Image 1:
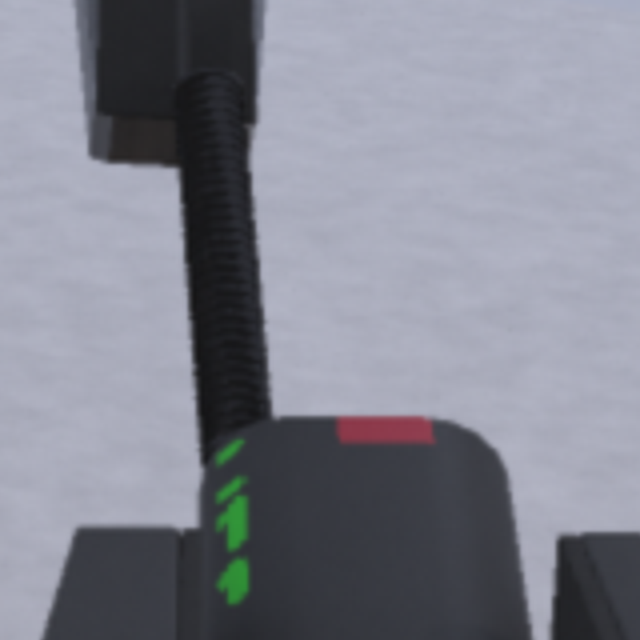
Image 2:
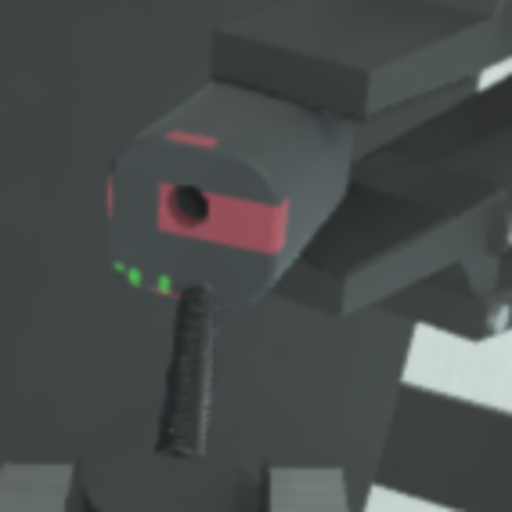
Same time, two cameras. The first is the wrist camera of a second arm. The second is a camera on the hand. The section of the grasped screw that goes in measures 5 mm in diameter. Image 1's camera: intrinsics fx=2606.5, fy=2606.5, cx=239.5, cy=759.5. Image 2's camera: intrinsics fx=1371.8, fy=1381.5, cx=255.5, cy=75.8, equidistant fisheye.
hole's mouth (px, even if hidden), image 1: (382, 555)
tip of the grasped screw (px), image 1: (238, 461)
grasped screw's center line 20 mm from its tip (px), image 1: (218, 222)
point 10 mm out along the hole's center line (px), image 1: (374, 462)
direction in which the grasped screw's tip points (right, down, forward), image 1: [0.07, 0.86, -0.51]
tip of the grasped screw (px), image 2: (200, 301)
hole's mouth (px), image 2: (186, 207)
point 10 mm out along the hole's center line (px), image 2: (153, 237)
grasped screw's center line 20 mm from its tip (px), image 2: (187, 398)
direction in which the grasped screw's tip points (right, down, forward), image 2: [0.03, -0.33, 0.94]
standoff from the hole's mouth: 0.0043 m
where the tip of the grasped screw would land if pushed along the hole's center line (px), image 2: (213, 287)
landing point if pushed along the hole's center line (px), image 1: (239, 502)
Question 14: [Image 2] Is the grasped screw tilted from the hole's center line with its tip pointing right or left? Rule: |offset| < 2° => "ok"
left
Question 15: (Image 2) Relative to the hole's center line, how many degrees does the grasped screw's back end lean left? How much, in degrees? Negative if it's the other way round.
-17
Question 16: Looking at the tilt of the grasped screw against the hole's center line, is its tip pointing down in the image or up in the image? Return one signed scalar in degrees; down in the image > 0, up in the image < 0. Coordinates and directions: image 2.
-5
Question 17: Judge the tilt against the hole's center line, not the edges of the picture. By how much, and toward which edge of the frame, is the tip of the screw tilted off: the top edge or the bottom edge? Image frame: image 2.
5° toward the top edge
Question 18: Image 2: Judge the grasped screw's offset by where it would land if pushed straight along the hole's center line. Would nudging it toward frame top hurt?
No
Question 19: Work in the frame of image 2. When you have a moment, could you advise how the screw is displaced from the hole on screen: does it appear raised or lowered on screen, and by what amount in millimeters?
Lowered, 9.4 mm
